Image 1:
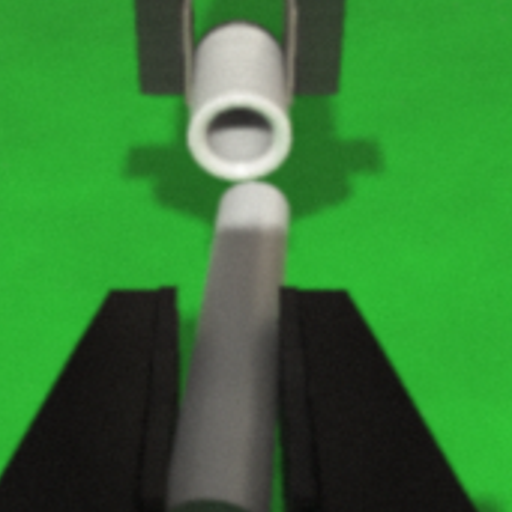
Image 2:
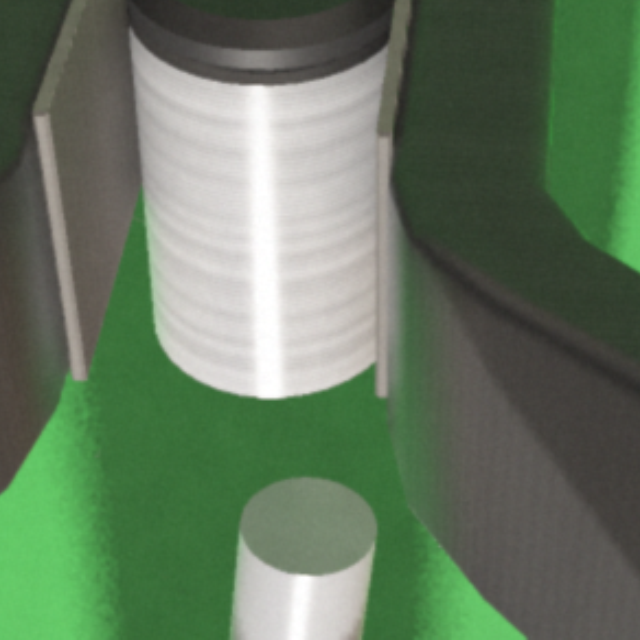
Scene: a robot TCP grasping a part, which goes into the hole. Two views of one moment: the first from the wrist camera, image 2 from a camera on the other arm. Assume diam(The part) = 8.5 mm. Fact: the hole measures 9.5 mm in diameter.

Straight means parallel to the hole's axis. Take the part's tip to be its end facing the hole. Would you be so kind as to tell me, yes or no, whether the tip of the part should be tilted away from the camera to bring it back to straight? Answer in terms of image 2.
No
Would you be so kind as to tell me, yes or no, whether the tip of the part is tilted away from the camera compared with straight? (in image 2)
Yes
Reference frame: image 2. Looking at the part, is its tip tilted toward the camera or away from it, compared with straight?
away
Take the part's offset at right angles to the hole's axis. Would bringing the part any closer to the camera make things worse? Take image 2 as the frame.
Yes
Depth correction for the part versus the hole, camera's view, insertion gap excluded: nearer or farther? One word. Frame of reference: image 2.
farther
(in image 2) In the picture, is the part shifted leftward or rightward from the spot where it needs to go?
It's shifted rightward.
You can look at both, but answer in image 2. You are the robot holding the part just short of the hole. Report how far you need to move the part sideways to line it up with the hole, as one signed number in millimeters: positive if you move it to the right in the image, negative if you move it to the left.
-1 mm
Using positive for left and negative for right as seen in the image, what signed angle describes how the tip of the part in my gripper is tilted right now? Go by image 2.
-6°
